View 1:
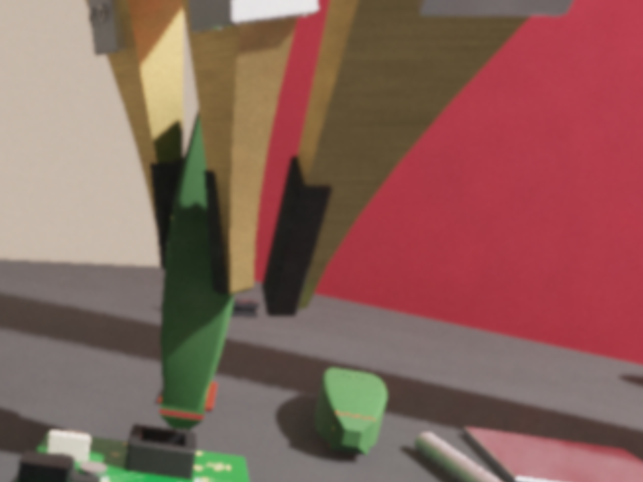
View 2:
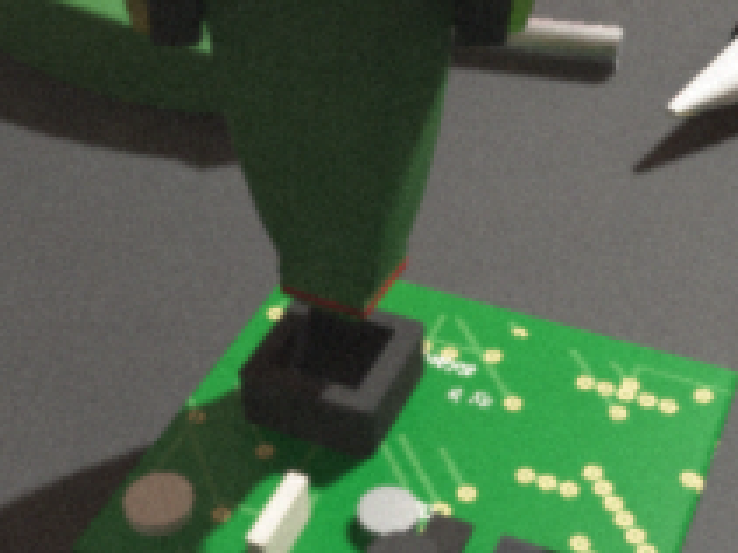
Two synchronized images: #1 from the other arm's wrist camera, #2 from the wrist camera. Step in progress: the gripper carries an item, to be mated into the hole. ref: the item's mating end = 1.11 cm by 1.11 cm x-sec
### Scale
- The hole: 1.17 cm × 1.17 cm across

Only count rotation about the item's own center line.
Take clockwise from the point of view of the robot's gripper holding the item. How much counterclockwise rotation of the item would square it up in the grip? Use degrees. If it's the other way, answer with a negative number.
+29
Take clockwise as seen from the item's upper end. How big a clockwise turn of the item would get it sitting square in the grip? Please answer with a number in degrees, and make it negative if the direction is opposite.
-29
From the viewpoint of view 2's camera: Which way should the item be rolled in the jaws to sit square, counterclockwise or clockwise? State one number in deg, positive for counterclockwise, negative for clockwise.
+29
